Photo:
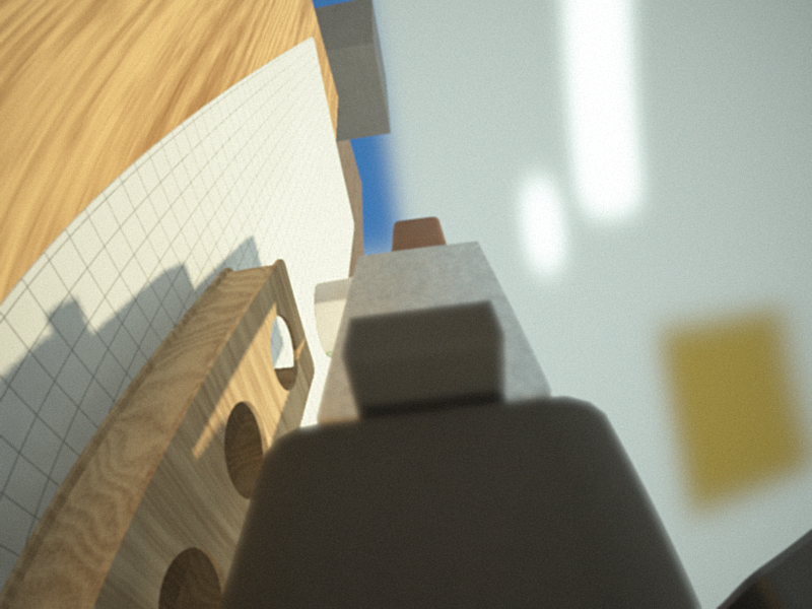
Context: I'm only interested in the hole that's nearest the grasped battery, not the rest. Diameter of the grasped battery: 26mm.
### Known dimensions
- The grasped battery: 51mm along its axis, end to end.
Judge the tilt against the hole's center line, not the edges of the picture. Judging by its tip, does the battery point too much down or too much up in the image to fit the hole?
down
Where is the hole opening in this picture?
(285, 352)
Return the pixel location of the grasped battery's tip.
(323, 320)
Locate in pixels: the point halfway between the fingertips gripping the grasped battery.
(425, 295)
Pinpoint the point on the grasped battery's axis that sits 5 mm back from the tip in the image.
(337, 318)
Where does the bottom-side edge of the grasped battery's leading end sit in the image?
(329, 358)
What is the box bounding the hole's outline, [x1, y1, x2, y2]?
[270, 315, 297, 390]
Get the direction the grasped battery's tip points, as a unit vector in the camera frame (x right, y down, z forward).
[-0.99, 0.16, 0.00]
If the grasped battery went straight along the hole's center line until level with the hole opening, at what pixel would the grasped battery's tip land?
(281, 325)
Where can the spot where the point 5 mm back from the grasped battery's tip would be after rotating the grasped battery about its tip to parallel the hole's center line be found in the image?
(337, 319)
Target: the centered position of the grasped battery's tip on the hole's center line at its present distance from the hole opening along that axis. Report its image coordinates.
(326, 348)
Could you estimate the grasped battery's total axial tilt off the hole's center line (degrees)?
4
